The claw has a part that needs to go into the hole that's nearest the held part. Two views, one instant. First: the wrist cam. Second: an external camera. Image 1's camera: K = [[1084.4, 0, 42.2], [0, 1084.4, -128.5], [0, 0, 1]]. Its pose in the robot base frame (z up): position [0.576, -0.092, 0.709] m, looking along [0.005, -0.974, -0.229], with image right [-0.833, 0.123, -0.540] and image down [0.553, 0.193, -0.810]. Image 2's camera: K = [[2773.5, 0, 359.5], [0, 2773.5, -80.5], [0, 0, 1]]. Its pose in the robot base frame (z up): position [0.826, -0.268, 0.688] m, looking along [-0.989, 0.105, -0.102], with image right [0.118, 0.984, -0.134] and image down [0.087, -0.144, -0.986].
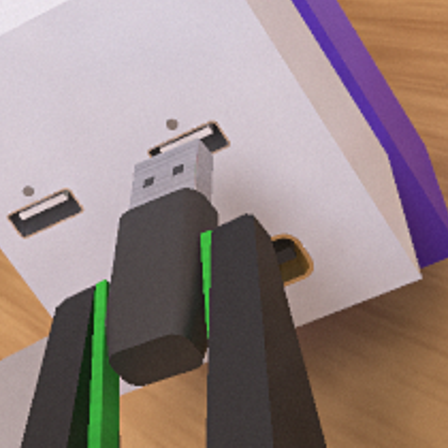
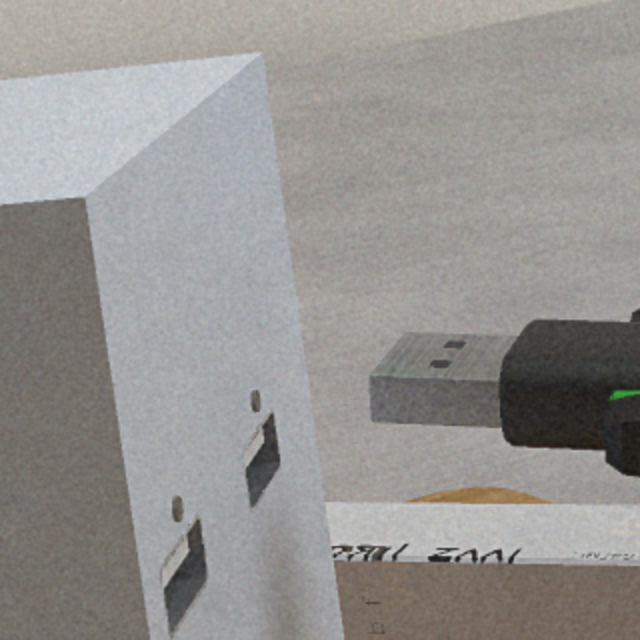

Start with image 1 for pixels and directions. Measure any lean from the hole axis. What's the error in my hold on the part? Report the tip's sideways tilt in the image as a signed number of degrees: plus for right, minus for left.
3°

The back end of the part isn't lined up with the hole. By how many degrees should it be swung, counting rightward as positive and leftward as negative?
+3°

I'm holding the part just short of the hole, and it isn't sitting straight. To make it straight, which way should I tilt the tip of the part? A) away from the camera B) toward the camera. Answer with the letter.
A

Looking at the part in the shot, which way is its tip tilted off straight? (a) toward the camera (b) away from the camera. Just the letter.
a

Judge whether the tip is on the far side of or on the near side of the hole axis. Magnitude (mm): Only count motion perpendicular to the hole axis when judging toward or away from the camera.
near side, 6.1 mm

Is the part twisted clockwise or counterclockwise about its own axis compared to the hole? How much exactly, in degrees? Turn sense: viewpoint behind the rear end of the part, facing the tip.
counterclockwise, 2°

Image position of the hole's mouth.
x=188, y=147

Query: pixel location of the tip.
x=173, y=159

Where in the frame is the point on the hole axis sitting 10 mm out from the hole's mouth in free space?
x=188, y=184

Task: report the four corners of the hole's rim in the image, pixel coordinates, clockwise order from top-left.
x=148, y=151, x=213, y=120, x=229, y=144, x=163, y=174

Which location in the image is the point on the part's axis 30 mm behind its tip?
x=159, y=317

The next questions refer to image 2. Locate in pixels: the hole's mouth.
x=262, y=459

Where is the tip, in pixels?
x=387, y=376

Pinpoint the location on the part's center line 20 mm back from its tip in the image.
x=607, y=384

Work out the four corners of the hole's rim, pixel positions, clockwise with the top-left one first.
x=272, y=410, x=280, y=465, x=250, y=511, x=242, y=453

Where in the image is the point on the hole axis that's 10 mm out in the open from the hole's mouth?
x=370, y=451

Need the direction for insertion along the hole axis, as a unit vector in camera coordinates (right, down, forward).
[-0.98, 0.11, 0.19]

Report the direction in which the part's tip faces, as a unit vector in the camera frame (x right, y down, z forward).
[-0.96, 0.01, 0.29]

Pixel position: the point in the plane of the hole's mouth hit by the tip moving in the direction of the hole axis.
x=254, y=387

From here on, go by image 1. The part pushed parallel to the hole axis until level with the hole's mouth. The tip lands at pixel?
x=175, y=116

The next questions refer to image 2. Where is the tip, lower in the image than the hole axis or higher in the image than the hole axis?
higher

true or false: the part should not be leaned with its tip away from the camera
true

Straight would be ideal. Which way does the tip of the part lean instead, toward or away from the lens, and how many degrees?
Away from the lens, 4°

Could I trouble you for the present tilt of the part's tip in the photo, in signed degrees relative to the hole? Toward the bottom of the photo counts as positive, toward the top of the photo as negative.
-7°

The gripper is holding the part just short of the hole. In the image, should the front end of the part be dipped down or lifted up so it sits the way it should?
down
